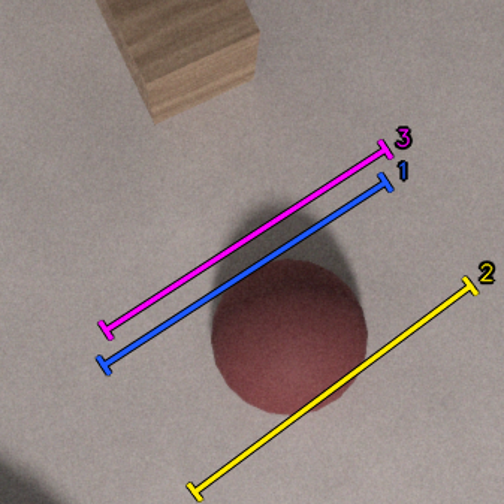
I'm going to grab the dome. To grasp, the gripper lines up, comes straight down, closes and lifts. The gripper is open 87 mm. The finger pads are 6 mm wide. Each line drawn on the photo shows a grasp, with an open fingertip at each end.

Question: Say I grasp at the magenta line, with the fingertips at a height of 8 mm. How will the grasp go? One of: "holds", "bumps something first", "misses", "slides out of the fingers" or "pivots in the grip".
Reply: misses
